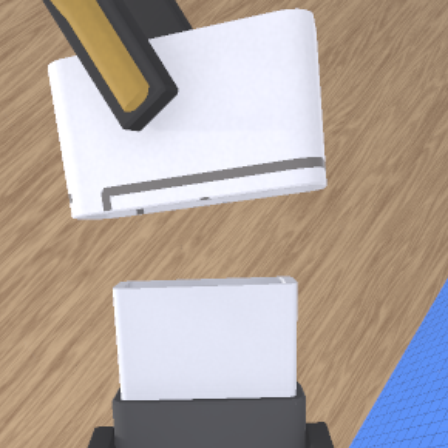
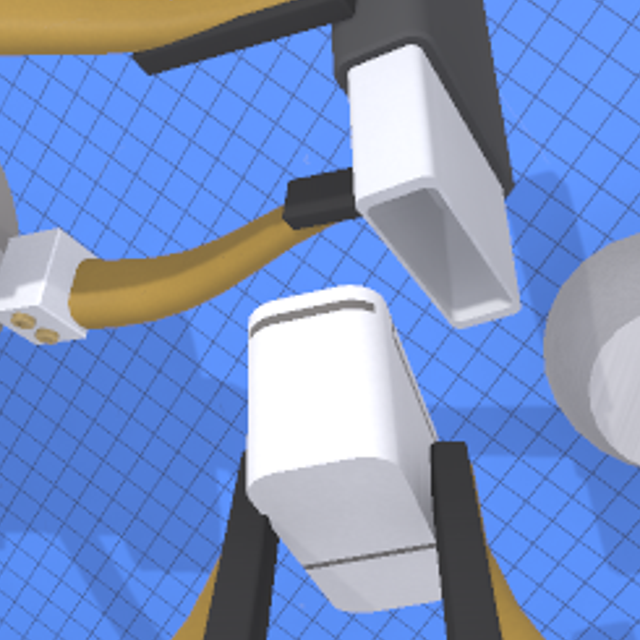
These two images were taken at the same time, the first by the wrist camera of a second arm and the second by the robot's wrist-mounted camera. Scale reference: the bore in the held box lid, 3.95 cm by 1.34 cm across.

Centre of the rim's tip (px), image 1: x=205, y=282
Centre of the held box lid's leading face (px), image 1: x=198, y=203
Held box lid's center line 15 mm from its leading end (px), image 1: x=188, y=112
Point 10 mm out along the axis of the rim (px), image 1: x=203, y=233
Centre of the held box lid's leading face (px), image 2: x=352, y=386
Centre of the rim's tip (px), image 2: x=445, y=261
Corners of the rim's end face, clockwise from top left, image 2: x=350, y=201, x=432, y=172, x=524, y=311, x=455, y=330
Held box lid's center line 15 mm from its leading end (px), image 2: x=358, y=480
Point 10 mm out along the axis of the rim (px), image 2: x=452, y=319
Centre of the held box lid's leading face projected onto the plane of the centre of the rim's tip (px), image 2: x=347, y=291
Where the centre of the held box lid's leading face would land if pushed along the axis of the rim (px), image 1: x=202, y=294
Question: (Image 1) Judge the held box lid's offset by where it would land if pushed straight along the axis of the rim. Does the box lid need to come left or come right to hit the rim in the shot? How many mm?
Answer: Right, 0.7 mm
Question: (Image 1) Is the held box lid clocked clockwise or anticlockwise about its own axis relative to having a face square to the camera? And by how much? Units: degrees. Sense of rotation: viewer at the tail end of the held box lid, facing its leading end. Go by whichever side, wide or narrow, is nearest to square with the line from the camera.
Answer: 14° clockwise
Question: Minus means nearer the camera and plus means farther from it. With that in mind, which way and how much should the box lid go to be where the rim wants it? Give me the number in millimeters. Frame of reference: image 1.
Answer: +15.8 mm
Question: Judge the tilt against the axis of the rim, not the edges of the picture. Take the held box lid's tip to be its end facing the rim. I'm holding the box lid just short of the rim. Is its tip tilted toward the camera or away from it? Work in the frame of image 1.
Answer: Toward the camera.
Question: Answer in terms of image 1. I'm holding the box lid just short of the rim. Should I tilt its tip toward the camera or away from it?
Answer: Away from the camera.
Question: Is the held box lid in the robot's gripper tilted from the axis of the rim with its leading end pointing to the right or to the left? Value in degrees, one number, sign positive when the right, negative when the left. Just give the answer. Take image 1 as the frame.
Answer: 5
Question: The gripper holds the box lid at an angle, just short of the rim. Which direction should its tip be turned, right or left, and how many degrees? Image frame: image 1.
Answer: Left, 5 degrees
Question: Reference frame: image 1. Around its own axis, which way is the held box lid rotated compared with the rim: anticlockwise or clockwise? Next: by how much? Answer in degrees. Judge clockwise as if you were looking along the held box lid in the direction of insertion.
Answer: 12° clockwise
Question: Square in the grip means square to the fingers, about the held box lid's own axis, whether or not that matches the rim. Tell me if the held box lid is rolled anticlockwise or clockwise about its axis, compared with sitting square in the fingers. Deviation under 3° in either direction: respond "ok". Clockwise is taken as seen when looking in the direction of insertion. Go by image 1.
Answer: Anticlockwise
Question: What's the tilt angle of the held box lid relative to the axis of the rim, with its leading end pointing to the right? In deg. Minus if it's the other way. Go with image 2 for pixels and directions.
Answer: -1
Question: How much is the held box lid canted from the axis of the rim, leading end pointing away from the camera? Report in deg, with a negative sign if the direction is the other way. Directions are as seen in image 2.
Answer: 6
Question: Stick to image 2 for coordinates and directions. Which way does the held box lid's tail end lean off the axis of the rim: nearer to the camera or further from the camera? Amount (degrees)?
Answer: 6° nearer
